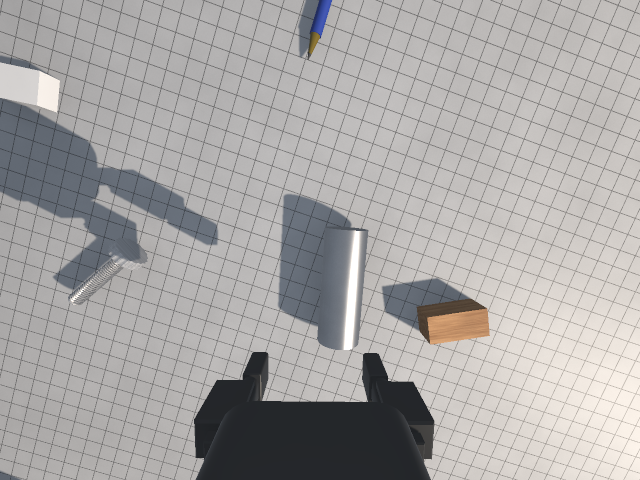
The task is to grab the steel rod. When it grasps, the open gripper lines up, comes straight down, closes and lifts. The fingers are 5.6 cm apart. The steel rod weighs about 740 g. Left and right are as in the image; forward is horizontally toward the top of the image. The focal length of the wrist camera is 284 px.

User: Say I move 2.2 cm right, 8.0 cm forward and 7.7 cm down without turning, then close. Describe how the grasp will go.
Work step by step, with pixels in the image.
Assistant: Open fingertips: (308, 223) and (375, 224)
Their height above the table: 1.3 cm
Way in: clear.
The fingers overlap it by 2.2 cm from their tips.
Width at the pads: 3.5 cm
Once gripped, the pads press on it head-on.
Weight: about 740 g
Center of mass: (342, 285), 4.7 cm horizontally from the middle of where it's gripped
That's more twist than the pads can resist.
Answer: It swings in the fingers, since they grip too far from its center of mass.

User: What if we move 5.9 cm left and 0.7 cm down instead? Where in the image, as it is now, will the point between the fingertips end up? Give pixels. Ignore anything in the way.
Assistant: (221, 360)

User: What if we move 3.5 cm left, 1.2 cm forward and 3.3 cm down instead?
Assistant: (266, 324)
